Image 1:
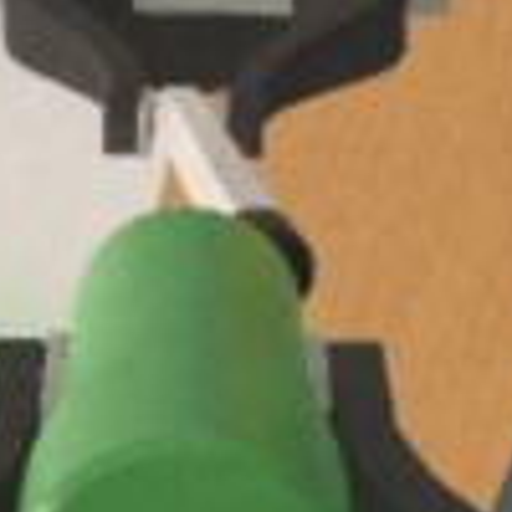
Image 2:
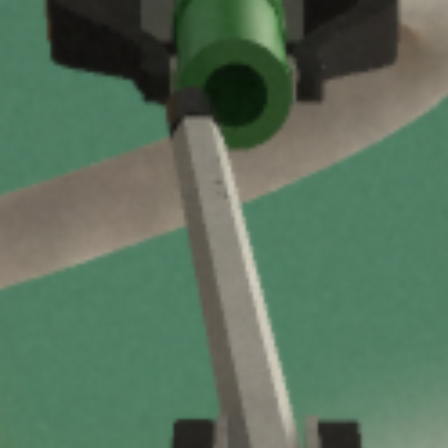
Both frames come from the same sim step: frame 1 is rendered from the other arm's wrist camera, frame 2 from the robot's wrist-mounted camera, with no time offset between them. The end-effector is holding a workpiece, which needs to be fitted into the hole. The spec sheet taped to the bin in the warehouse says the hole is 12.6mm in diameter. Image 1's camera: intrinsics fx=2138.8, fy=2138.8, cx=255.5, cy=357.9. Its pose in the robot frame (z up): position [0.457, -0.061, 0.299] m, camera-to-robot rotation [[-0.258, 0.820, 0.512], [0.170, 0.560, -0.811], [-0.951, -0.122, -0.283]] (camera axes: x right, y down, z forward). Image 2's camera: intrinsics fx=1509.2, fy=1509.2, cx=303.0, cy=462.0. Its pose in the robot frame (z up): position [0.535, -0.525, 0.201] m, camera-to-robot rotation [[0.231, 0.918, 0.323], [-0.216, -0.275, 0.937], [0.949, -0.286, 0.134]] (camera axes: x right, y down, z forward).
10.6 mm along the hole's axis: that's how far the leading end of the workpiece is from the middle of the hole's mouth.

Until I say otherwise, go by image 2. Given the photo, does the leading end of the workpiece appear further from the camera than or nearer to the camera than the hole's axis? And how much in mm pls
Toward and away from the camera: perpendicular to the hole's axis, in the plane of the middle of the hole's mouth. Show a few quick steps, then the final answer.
Image 2: leading end at (190, 108), hole at (235, 95)
Image 1: leading end at (272, 273), hole at (187, 314)
Let g be the gap along the axis, d the offset away from image 2's camera, and s the offset to the right in image 2
s ≈ -8.5 mm
In image 2 it looks 1.6 mm out along the axis: 0.29 g + 0.95 d + 0.05 s = 1.6
In image 1 it looks 4.3 mm out along the axis: 0.32 g - 0.95 d + 0.04 s = 4.3
Solving: g = 10.9 mm, d = -1.2 mm
So: Nearer, 1.2 mm

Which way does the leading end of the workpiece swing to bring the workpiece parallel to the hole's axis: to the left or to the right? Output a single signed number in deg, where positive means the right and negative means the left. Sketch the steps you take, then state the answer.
Leading end at (190, 108)
50 mm back along its center line: (217, 235)
If it were straight, that would be at (191, 207)
The difference has a component of 25.2 px to the right
At about 6.36 px/mm, that's 25.2 / 6.36 = 4.0 mm
Its back end leans asin(4.0 / 50) = 5° that way, so its leading end points to the left
So: 5

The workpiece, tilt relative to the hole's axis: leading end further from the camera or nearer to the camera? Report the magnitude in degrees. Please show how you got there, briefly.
Leading end at (190, 108)
50 mm back along its center line: (217, 235)
If it were straight, that would be at (191, 207)
The difference has a component of 30.8 px further from the camera
At about 5.98 px/mm, that's 30.8 / 5.98 = 5.2 mm
Its back end leans asin(5.2 / 50) = 6° that way, so its leading end points nearer to the camera
So: Nearer, 6°
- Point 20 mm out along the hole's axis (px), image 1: (187, 253)
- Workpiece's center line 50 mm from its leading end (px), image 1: (223, 189)
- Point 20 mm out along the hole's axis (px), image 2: (238, 129)
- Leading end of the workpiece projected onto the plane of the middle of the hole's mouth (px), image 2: (190, 91)
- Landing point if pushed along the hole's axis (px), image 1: (275, 306)
